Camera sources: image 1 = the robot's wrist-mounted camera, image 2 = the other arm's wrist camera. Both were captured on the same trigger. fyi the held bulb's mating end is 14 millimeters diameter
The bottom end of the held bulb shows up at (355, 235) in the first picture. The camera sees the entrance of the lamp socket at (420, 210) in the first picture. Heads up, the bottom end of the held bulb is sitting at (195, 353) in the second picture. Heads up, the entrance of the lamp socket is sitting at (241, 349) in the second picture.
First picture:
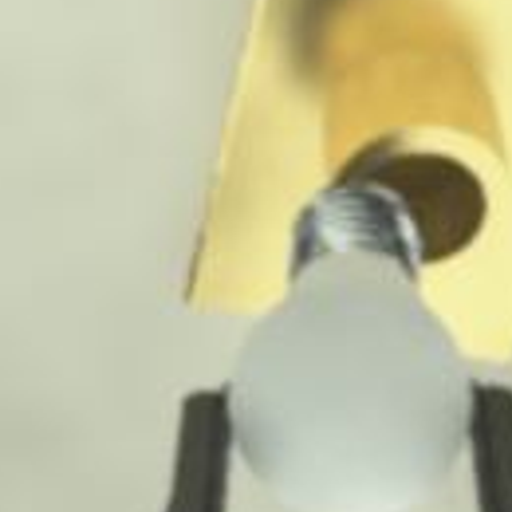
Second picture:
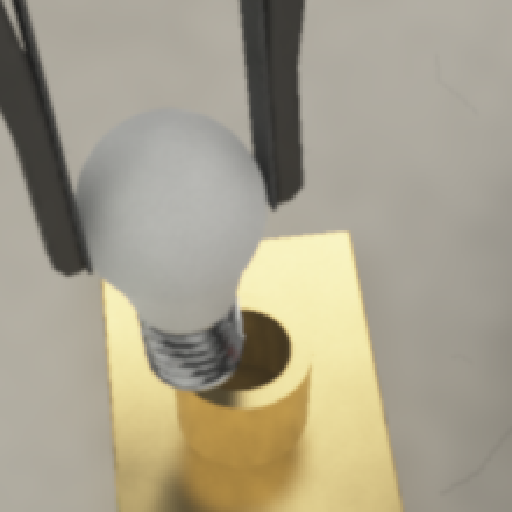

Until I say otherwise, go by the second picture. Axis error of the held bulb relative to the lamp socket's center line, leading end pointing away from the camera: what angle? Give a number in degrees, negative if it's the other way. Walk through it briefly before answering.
If it were straight, the held bulb would be seen about 36° from end-on
It's seen about 37° from end-on
Its back end leans 37 - 36 = 1° away from the camera, so its leading end points toward the camera
Final answer: -1
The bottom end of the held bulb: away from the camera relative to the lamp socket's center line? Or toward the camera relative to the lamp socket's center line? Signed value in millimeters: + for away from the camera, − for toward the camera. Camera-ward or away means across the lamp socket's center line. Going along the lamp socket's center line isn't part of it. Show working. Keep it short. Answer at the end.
The second picture: leading end at (195, 353), lamp socket at (241, 349)
The first picture: leading end at (355, 235), lamp socket at (420, 210)
Let g be the gap along the axis, d the offset away from the second picture's camera, and s the offset to the right in the second picture
s ≈ -6.6 mm
In the second picture it looks -0.5 mm out along the axis: 0.59 g + 0.81 d + 0.03 s = -0.5
In the first picture it looks 1.7 mm out along the axis: 0.55 g - 0.75 d + 0.36 s = 1.7
Solving: g = 3.5 mm, d = -2.9 mm
Final answer: -2.9
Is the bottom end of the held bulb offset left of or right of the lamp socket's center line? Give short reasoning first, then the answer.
Leading end at (195, 353), lamp socket at (241, 349)
Gap along the axis ≈ 3.5 mm
Pushed straight in, it lands at (196, 367)
Its miss has a component of 46.0 px left
Scale that way ≈ 6.99 px/mm
Offset = 46.0 / 6.99 = 6.6 mm
Final answer: Left
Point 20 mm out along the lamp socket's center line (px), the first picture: (433, 321)
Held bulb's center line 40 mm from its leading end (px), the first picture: (347, 477)
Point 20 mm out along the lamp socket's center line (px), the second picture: (240, 257)
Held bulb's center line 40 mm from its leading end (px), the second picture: (158, 139)
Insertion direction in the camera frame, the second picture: [0.05, 0.46, 0.89]
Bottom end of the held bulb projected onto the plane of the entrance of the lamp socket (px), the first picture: (353, 216)
